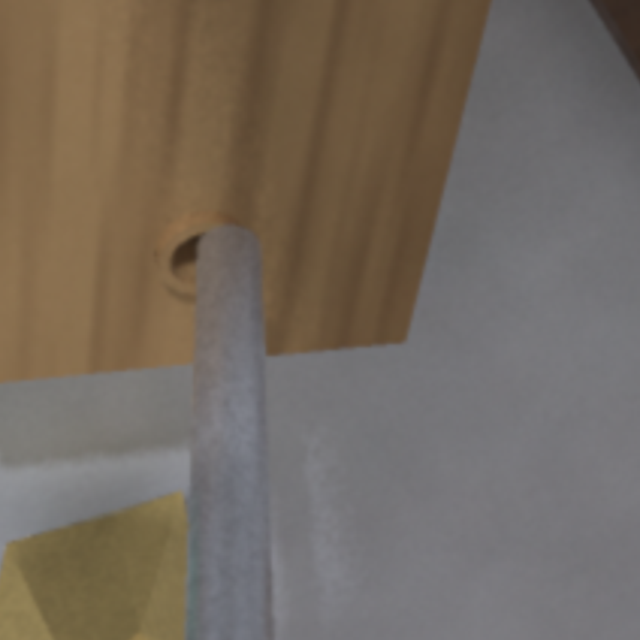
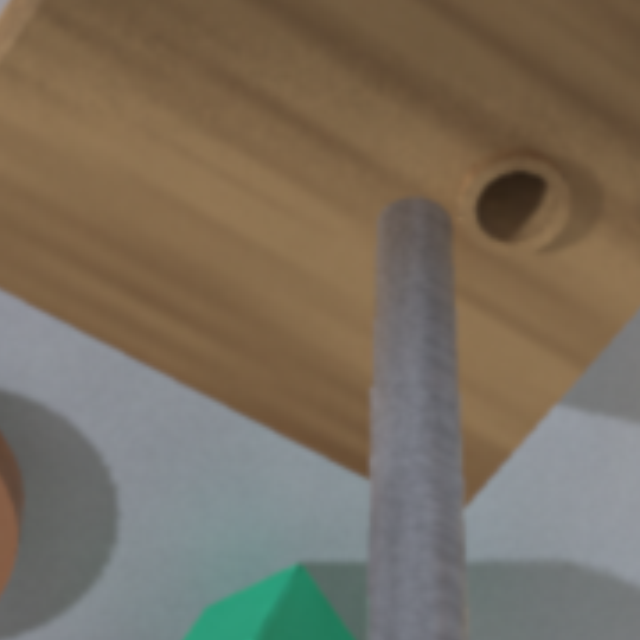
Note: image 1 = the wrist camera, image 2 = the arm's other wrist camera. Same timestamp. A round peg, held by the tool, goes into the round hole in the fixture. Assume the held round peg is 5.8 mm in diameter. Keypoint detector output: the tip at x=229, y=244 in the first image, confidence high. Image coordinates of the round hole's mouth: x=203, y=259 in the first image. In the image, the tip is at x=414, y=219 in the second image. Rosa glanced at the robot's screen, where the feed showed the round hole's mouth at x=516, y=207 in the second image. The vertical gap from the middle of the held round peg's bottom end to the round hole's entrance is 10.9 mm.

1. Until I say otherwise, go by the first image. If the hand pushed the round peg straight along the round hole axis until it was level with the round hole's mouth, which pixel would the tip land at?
x=204, y=168
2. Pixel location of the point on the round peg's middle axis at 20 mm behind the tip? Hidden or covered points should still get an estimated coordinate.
x=229, y=426
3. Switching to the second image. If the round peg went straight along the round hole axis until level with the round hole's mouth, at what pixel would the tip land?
x=398, y=150
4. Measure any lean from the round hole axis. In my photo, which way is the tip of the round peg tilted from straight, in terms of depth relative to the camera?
Toward the camera
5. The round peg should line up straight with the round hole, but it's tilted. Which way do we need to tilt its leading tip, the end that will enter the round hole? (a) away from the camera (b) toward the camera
a
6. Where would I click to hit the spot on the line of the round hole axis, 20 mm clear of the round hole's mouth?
x=568, y=351
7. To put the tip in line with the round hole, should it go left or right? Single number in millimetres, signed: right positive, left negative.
+8.2
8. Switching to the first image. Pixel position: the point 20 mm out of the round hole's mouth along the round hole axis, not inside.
x=249, y=413
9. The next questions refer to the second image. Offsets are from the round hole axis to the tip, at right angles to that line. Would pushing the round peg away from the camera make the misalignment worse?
No
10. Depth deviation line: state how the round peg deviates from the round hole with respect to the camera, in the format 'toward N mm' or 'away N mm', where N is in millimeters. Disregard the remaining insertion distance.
toward 8.7 mm
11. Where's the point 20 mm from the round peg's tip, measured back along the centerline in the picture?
x=416, y=434
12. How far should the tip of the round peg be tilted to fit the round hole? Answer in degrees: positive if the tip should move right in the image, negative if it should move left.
-9°
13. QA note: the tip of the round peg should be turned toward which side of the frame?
Left
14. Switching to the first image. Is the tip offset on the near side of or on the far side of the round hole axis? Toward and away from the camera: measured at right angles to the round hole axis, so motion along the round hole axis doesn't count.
near side
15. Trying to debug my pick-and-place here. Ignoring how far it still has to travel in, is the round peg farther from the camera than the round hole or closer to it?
Closer
